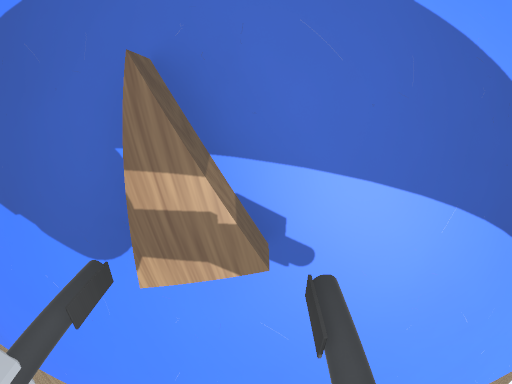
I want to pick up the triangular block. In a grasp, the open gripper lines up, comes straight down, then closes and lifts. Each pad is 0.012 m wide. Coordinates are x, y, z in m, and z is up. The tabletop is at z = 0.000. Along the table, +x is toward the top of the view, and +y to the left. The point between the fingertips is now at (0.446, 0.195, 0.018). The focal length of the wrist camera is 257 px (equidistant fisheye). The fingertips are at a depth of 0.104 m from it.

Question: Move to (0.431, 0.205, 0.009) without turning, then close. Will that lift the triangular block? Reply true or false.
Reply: false

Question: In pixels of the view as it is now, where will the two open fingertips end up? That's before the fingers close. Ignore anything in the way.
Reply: (112, 283) and (280, 298)

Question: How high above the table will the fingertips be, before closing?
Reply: 0.009 m
